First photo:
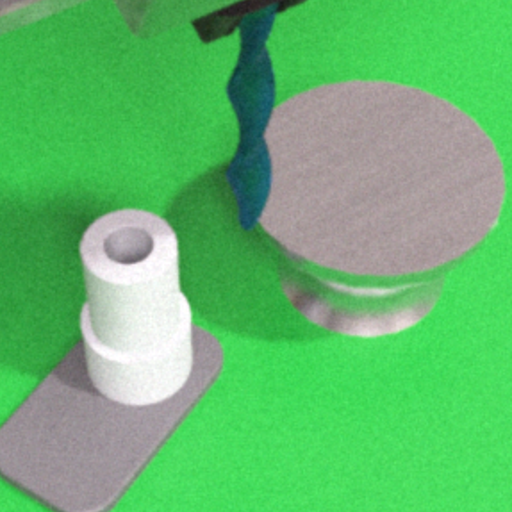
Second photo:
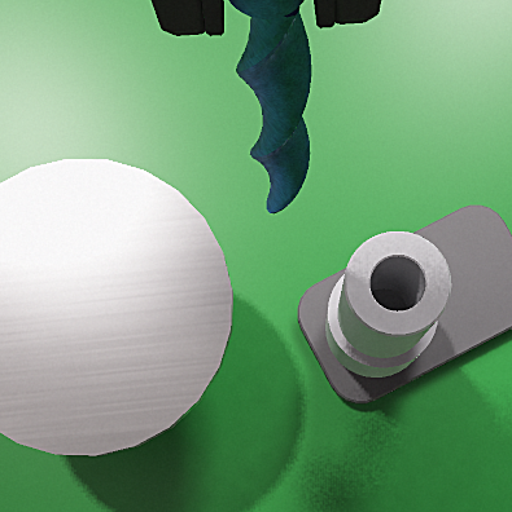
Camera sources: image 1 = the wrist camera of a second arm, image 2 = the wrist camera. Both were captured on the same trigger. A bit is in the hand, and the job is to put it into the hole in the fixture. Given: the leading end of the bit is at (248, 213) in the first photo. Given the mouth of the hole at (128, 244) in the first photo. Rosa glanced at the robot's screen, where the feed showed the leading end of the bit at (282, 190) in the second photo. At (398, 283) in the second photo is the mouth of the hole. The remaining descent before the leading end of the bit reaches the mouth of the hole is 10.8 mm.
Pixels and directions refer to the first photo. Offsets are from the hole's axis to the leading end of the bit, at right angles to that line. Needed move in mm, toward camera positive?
-2.6 mm

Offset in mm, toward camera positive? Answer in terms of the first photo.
2.6 mm

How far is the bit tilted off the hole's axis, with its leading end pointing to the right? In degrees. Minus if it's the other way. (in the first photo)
0

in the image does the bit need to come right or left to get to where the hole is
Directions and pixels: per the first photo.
left
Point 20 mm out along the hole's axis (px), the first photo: (121, 174)
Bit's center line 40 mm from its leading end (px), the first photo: (251, 54)
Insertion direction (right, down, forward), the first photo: [-0.01, 0.63, 0.78]
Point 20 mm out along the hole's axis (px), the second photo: (415, 248)
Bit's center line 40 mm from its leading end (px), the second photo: (272, 46)
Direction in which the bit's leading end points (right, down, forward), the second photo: [0.00, 0.05, 1.00]
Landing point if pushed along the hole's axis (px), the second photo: (284, 214)
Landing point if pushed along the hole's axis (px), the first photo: (247, 249)

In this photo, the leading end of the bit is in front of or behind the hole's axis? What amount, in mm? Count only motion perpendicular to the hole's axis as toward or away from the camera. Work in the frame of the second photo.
Behind, 8.7 mm
